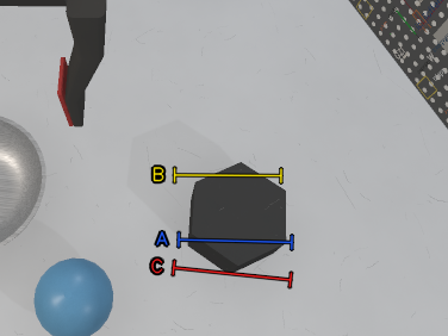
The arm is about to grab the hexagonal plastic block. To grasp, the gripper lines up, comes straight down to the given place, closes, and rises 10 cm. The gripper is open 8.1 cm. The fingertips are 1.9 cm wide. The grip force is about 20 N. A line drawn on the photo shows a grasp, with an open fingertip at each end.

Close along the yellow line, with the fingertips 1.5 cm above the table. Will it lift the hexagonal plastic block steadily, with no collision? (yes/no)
no
